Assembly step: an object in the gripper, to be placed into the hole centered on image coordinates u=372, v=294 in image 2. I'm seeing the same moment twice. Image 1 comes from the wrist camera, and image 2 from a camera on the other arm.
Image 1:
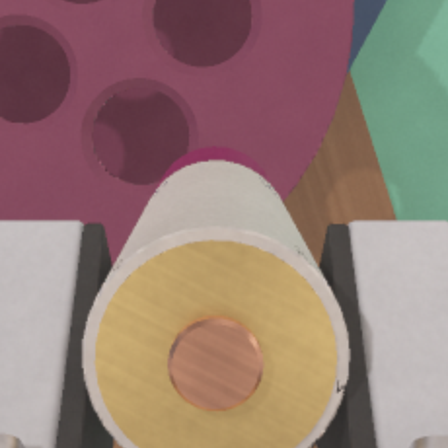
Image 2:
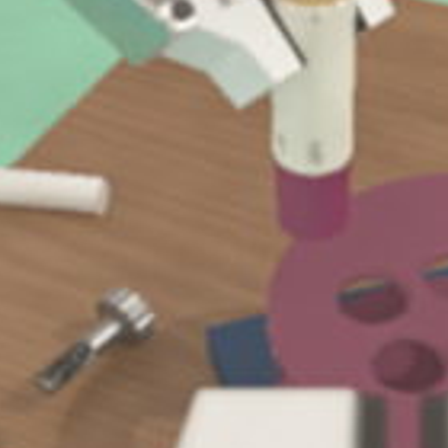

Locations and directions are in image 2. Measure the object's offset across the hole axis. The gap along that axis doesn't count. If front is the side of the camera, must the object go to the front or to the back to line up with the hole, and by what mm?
To the back, 5.6 mm.
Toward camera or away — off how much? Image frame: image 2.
5.6 mm toward the camera.
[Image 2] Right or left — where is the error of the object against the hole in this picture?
Left
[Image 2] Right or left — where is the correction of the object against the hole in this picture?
Right
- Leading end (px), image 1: (215, 206)
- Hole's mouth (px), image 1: (139, 137)
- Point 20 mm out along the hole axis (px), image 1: (127, 146)
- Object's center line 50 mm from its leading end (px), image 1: (215, 298)
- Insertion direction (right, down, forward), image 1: [0.02, -0.10, 1.00]
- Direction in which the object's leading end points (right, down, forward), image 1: [0.02, -0.10, 1.00]
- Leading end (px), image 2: (313, 217)
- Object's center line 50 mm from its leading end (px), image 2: (312, 46)
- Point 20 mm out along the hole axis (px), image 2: (374, 239)
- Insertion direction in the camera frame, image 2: [-0.04, 0.72, 0.70]
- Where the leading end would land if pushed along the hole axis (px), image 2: (313, 308)
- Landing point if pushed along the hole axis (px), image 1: (215, 179)
